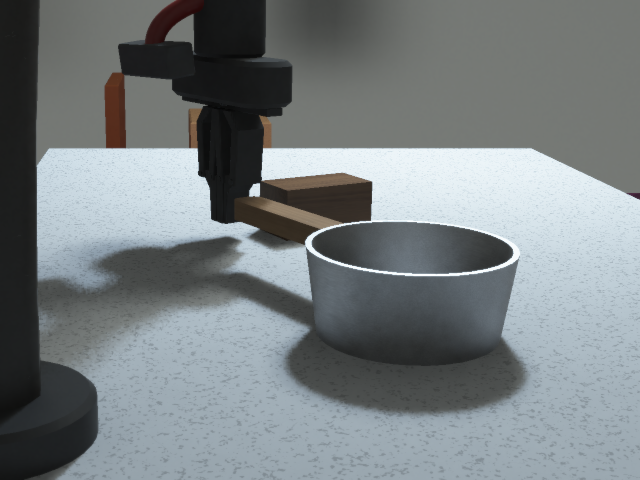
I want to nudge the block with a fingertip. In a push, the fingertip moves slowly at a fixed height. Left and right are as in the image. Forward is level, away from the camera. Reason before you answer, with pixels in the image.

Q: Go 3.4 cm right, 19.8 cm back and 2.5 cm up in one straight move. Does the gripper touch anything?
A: Path of the gripper's tip: (229, 219) to (257, 257)
Height above the table: 1.4 cm to 4.0 cm
After 4.9 cm, a finger hits the pan at (240, 197).
Answer: Yes.
